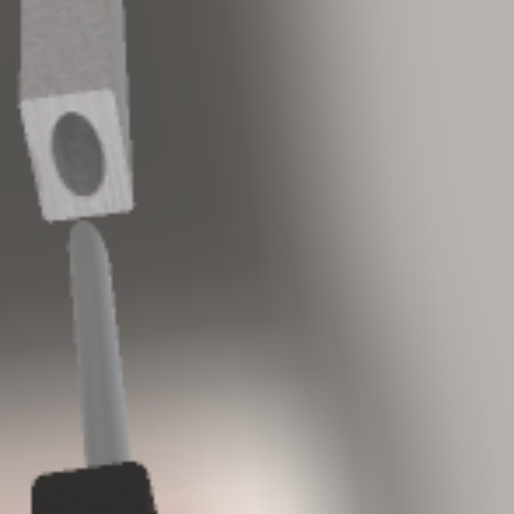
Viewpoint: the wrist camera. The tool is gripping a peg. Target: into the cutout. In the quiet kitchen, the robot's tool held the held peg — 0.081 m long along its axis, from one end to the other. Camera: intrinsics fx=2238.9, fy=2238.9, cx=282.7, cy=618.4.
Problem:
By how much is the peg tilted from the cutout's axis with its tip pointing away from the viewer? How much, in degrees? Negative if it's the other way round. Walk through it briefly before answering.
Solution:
Tip at (89, 260)
30 mm back along its center line: (103, 403)
If it were straight, that would be at (95, 453)
The difference has a component of 46.0 px toward the viewer
At about 8.45 px/mm, that's 46.0 / 8.45 = 5.4 mm
Its back end leans asin(5.4 / 30) = 10° that way, so its tip points away from the viewer
Answer: 10
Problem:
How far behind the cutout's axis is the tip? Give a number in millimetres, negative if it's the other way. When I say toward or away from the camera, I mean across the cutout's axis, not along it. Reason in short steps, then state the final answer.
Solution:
Tip at (89, 260), cutout at (77, 156)
Gap along the axis ≈ 10.9 mm
Pushed straight in, it lands at (87, 199)
Its miss has a component of 42.3 px away from the viewer
Scale that way ≈ 8.16 px/mm
Offset = 42.3 / 8.16 = 5.2 mm
Answer: 5.2
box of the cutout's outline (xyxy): [52, 114, 103, 197]
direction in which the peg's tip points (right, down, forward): [-0.11, -0.56, 0.82]
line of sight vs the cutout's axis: 33°
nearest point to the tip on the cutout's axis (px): (79, 218)
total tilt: 11°
